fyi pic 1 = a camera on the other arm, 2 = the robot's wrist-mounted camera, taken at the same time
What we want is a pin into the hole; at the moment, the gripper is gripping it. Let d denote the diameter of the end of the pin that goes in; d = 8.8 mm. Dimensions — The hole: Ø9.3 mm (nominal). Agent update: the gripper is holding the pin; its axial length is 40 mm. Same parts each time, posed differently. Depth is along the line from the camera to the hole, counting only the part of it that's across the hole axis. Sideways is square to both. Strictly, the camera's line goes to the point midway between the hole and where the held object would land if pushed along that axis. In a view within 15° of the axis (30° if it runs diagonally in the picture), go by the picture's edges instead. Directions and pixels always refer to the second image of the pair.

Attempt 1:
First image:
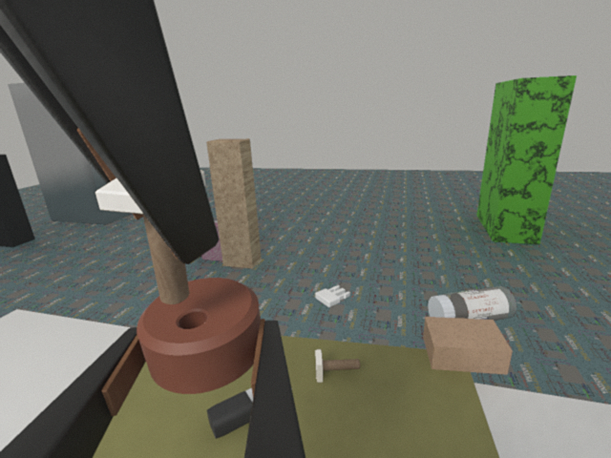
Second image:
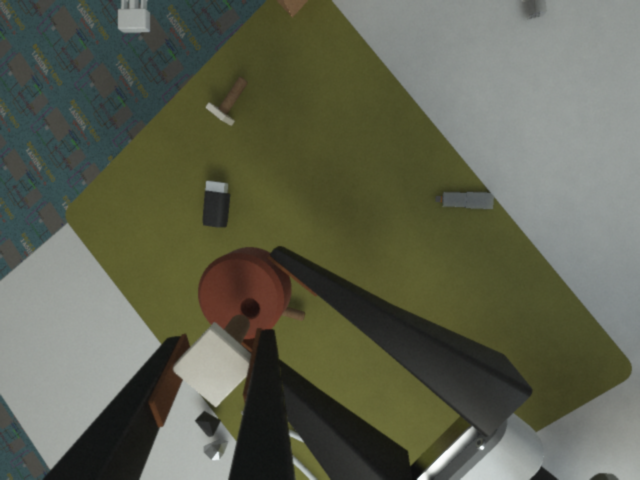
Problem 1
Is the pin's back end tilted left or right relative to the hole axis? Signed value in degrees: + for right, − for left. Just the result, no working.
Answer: 7
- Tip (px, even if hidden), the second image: (240, 323)
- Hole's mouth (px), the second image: (249, 308)

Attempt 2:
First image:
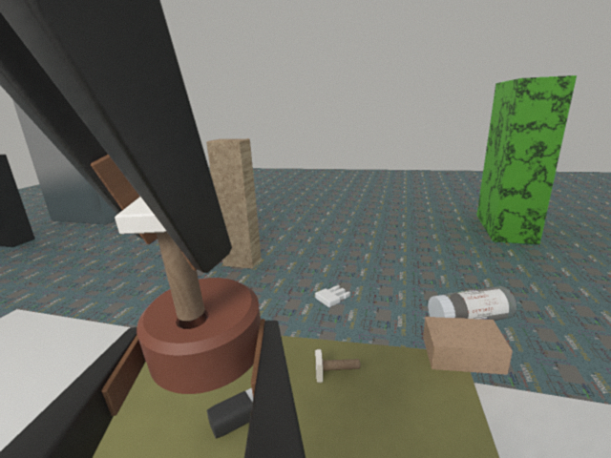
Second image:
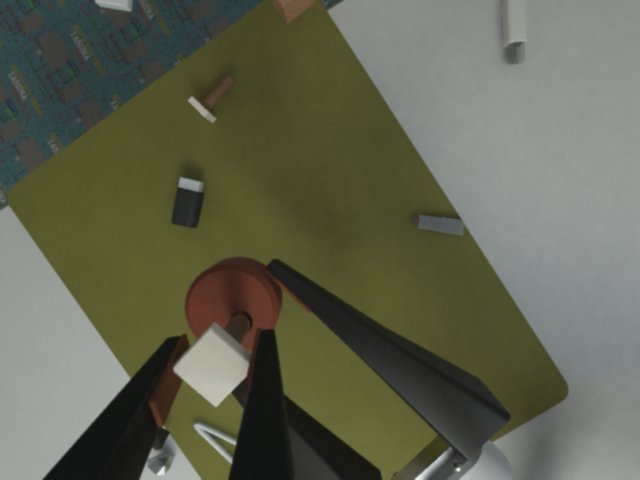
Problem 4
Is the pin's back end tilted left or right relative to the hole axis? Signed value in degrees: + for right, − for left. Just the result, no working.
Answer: 0
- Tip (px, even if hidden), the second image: (240, 323)
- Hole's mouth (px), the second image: (241, 322)

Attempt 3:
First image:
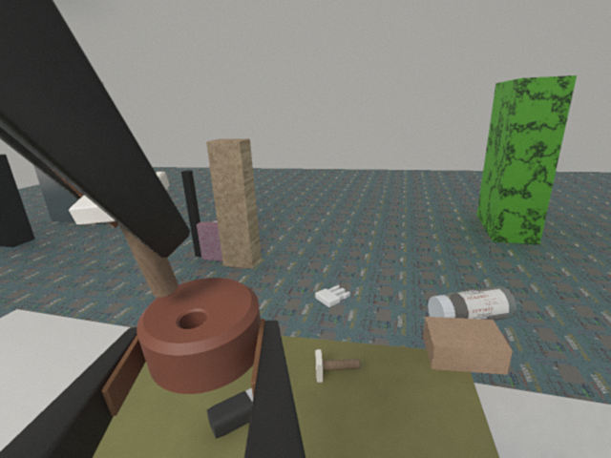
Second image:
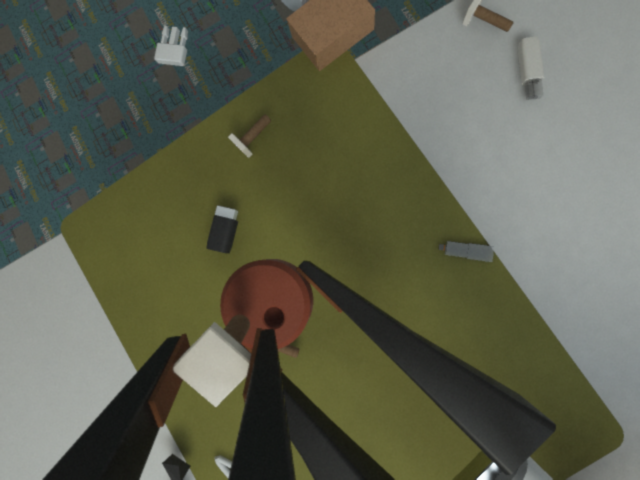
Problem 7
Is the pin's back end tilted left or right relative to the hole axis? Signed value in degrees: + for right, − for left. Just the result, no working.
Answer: 4
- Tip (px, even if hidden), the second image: (240, 323)
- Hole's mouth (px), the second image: (273, 317)

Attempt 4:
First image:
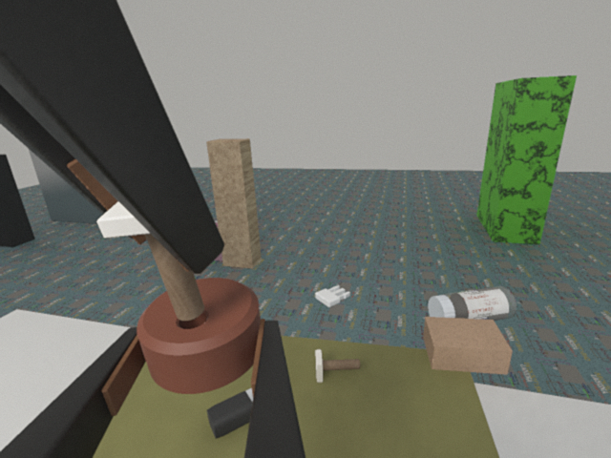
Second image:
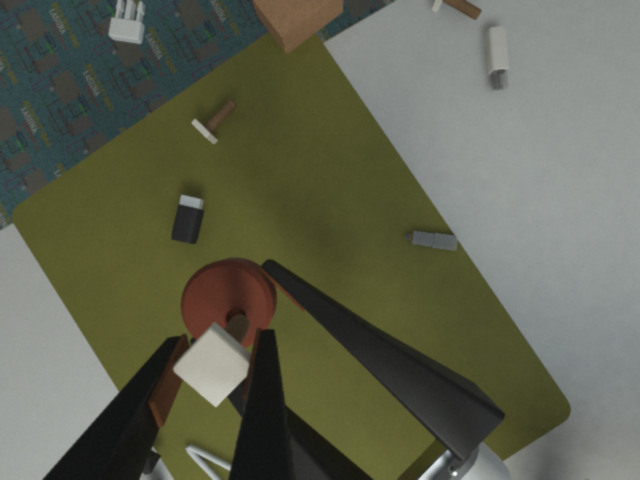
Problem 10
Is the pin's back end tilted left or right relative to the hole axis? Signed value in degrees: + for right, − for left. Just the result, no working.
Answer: 0
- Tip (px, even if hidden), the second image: (240, 323)
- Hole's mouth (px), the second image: (235, 318)

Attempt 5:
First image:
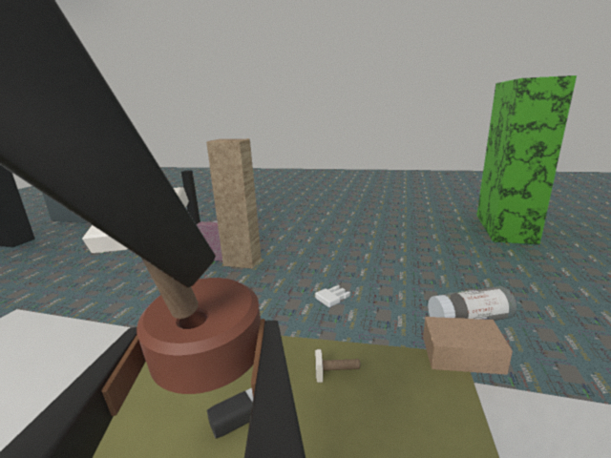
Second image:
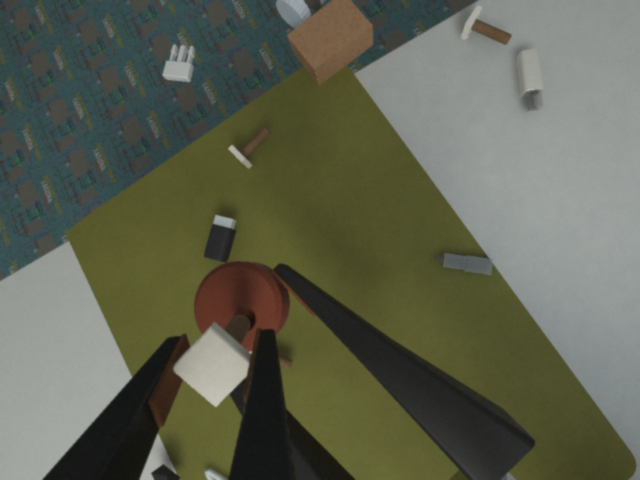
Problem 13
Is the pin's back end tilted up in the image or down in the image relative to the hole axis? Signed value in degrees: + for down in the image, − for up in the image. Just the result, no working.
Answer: 13
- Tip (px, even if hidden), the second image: (240, 323)
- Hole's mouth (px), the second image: (245, 319)

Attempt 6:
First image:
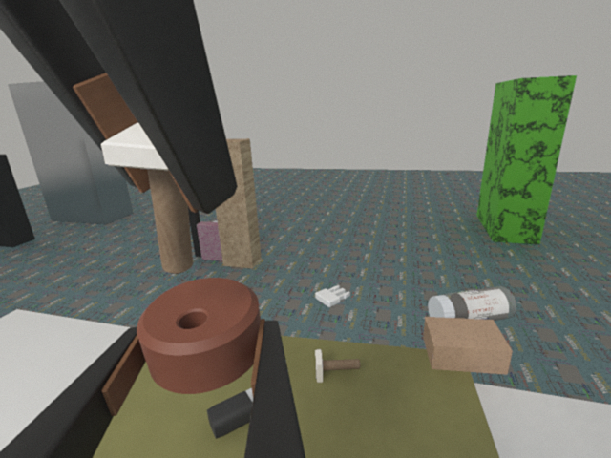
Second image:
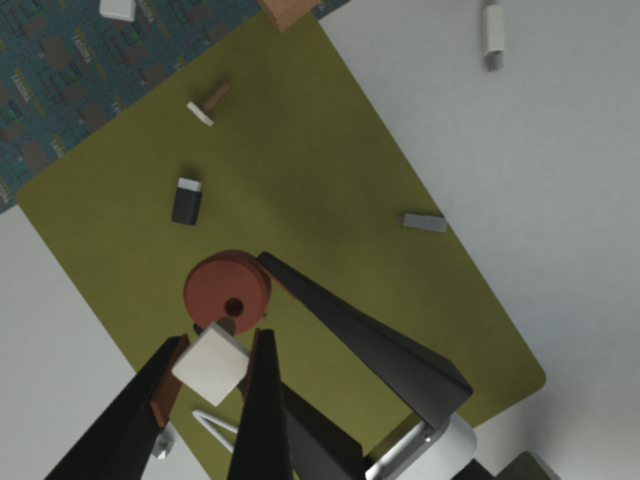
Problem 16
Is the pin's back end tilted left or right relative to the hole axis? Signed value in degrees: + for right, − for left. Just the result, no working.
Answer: 9
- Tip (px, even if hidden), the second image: (225, 325)
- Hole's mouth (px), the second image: (233, 307)
